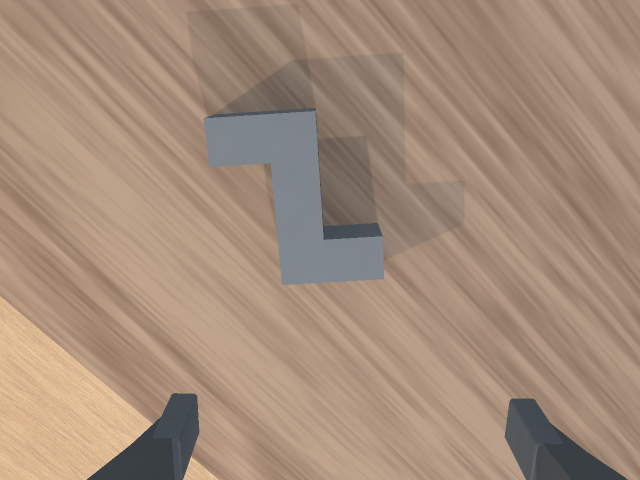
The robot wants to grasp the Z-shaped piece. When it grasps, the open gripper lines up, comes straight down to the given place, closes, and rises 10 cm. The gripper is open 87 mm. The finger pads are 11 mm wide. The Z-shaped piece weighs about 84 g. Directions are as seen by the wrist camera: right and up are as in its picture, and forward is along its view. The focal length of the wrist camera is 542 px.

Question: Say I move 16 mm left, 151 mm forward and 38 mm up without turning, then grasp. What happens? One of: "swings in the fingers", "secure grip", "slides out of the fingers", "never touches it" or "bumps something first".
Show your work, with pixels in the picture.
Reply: Open fingertips: [231, 260] and [386, 262]
Their height above the table: 8 mm
Way in: clear.
The fingers overlap it by 19 mm from their tips.
Width at the pads: 54 mm
Once gripped, the pads press on it head-on.
Weight: about 84 g
Center of mass: [298, 196], 44 mm horizontally from the middle of where it's gripped
The pads can hold that.
Answer: secure grip
